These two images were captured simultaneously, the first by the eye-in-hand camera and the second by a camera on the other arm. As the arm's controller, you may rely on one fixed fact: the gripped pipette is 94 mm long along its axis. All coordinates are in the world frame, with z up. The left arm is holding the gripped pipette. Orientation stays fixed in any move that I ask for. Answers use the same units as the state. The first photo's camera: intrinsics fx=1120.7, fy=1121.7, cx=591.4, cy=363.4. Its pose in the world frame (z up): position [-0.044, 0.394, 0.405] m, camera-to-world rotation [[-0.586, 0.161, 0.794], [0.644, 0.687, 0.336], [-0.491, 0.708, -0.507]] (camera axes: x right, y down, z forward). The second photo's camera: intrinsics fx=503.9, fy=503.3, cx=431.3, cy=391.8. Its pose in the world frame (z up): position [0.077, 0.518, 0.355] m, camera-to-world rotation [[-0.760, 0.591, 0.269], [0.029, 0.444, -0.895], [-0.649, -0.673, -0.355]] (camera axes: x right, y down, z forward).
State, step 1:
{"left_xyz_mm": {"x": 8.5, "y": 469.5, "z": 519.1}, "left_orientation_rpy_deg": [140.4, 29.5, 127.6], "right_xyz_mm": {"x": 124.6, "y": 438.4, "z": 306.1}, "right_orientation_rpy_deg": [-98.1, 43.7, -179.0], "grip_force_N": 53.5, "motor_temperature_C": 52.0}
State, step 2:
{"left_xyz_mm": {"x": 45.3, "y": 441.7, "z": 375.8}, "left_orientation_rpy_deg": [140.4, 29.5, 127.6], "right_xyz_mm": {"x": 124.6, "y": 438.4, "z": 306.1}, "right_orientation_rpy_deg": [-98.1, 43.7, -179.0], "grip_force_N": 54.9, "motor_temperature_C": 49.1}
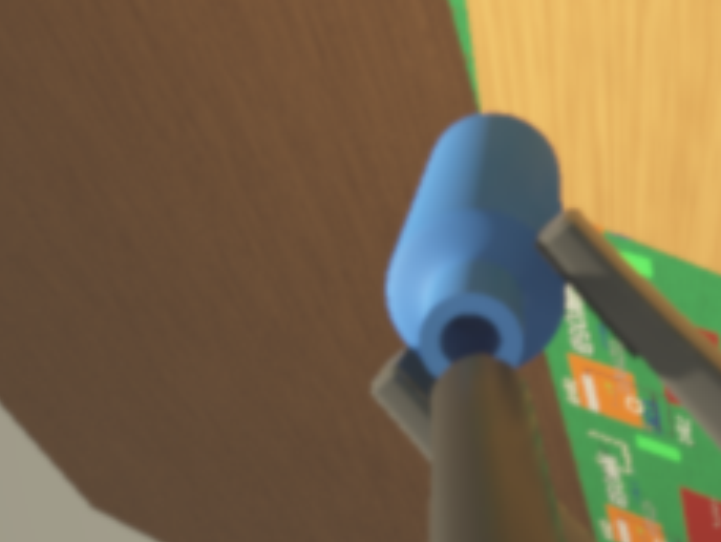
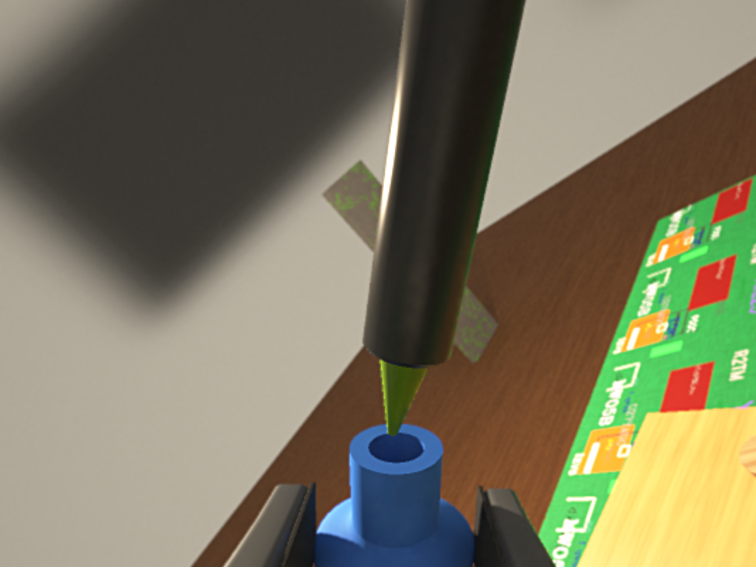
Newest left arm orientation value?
[140.4, 29.5, 127.6]
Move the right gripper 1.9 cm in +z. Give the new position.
{"x": 124.6, "y": 438.4, "z": 325.1}
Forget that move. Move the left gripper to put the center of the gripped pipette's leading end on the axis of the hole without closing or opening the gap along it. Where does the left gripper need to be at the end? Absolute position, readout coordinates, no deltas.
{"x": 44.8, "y": 439.1, "z": 375.3}
